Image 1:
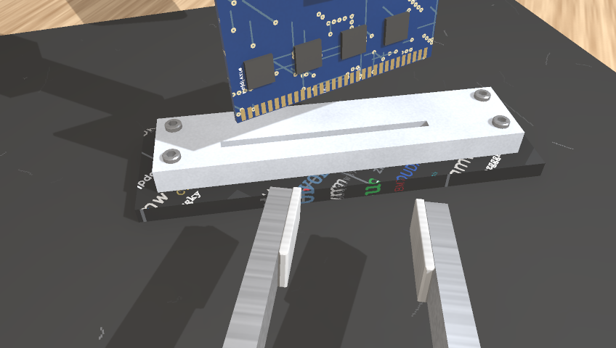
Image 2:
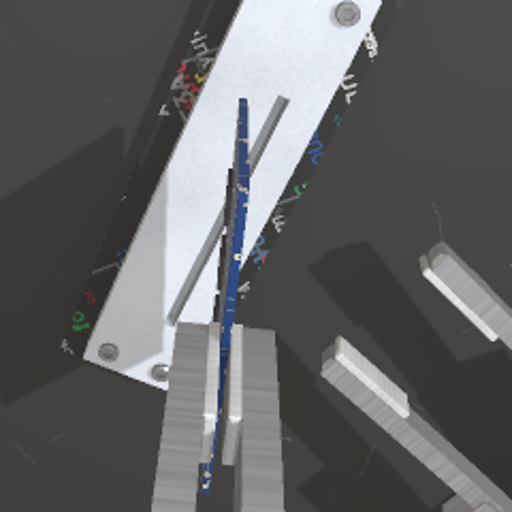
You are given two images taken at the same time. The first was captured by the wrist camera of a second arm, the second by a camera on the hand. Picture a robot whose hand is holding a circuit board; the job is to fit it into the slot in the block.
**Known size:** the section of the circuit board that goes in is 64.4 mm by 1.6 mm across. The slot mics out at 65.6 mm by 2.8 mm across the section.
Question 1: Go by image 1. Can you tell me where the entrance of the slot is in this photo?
(326, 133)
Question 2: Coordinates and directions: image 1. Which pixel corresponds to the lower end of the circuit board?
(339, 86)
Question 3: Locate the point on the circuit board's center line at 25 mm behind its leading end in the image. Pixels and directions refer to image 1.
(339, 5)
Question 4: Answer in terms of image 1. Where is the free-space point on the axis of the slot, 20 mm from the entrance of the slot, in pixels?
(327, 78)
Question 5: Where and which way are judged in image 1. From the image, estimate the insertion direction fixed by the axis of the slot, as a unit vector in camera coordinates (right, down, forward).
[0.01, 0.74, 0.68]
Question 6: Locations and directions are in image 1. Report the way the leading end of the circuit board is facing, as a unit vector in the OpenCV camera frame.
[0.04, 0.72, 0.69]
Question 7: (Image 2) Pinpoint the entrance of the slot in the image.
(222, 220)
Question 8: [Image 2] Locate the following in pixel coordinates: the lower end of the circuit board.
(228, 243)
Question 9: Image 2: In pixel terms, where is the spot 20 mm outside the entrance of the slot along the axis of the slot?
(219, 262)
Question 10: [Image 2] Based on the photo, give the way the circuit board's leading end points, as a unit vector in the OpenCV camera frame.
[0.11, -0.56, 0.82]
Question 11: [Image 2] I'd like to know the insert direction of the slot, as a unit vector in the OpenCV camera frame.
[0.10, -0.53, 0.84]
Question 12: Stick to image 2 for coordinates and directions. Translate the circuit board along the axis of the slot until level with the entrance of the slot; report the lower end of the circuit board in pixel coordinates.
(229, 208)
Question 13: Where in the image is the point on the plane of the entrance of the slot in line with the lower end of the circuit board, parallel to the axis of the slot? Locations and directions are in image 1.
(337, 133)
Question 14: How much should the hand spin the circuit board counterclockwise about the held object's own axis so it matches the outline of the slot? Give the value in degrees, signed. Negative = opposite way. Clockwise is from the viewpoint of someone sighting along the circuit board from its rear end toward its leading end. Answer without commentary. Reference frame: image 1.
-19
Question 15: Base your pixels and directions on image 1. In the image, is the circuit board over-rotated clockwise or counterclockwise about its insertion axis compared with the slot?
counterclockwise
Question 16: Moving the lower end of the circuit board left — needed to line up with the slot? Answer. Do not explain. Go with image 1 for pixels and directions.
Yes
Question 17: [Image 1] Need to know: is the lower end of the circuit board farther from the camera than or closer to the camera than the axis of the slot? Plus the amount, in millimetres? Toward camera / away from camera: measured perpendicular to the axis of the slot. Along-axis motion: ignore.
Farther, 0.4 mm
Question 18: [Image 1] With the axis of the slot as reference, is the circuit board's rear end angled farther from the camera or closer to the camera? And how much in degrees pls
Closer, 1°
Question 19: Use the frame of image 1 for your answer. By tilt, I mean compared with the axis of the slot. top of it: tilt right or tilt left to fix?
right
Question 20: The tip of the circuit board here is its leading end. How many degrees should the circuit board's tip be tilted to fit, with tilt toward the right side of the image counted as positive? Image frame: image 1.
-2°
